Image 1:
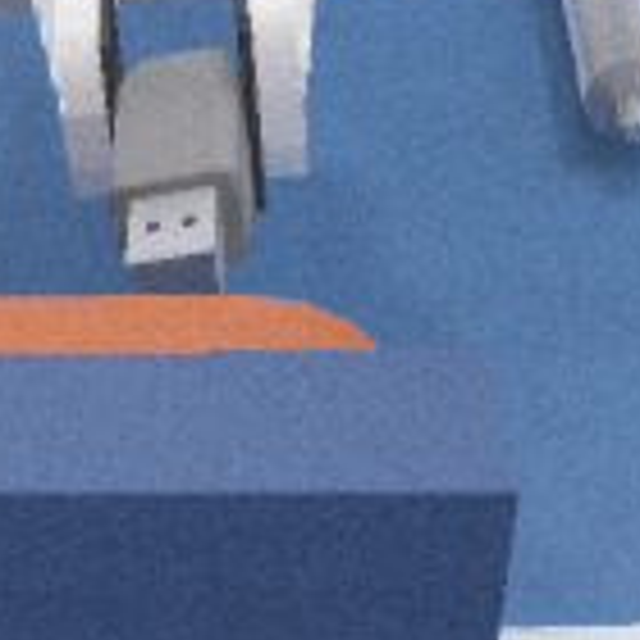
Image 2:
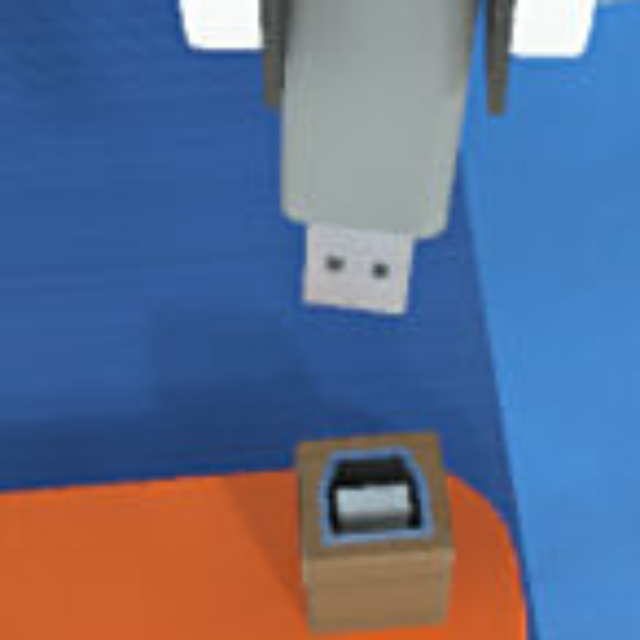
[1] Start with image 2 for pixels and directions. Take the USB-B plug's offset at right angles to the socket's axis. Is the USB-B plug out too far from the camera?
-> Yes

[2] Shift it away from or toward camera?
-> Toward

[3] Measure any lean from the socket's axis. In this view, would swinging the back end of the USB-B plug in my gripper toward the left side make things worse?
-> No

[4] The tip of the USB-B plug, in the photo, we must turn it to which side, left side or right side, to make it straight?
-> right

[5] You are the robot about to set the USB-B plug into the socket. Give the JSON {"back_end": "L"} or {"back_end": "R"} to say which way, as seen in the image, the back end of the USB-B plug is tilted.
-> {"back_end": "R"}

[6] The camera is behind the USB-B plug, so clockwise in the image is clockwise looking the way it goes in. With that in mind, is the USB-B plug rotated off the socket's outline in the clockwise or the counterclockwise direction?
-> It's rotated off in the clockwise direction.

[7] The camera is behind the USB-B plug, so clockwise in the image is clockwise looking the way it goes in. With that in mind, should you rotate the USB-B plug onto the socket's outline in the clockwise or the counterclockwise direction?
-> Rotate it in the counterclockwise direction.

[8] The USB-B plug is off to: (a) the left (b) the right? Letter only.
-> a
